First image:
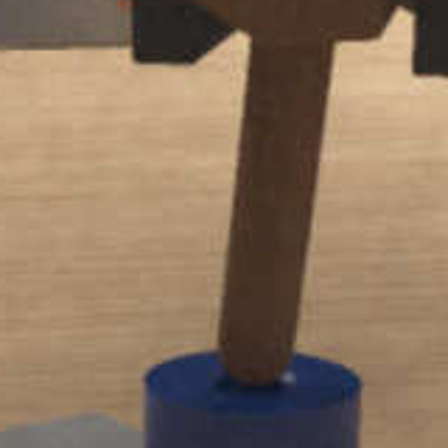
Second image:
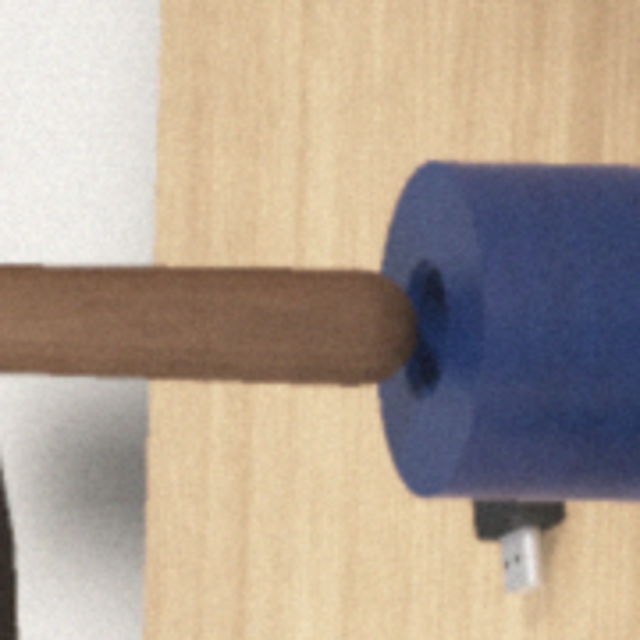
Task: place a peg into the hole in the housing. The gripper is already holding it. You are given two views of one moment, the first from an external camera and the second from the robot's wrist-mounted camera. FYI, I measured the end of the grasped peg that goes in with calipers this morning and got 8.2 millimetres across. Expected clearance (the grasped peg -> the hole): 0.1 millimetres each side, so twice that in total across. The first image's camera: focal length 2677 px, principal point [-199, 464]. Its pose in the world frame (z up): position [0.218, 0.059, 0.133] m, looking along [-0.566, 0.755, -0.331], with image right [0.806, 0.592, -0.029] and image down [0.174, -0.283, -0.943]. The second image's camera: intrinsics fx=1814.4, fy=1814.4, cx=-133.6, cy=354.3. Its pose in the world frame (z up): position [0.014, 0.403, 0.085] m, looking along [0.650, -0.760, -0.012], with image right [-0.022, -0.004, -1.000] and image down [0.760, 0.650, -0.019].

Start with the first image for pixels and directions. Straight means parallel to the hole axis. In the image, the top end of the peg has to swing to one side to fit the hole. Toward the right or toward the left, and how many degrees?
Toward the left, 4°

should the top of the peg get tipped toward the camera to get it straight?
no

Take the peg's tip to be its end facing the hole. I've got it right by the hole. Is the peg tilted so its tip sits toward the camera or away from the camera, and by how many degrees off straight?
Tip away from the camera, 21°

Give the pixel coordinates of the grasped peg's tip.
[252, 376]

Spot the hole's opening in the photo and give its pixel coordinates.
[252, 380]

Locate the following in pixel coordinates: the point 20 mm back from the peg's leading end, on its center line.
[270, 223]

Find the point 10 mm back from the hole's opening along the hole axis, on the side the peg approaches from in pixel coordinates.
[254, 290]

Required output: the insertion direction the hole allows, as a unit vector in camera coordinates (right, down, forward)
[0.03, 0.94, 0.33]

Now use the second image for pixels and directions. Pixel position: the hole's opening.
[423, 329]

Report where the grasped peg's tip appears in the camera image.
[416, 329]

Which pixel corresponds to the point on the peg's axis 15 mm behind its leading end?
[198, 323]

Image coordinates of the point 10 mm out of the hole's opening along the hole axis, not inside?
[278, 326]

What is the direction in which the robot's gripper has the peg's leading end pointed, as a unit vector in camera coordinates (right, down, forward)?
[0.94, 0.03, -0.35]

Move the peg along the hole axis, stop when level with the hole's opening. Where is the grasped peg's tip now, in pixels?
[423, 329]

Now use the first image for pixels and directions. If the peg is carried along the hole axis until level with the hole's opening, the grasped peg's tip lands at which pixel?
[251, 380]
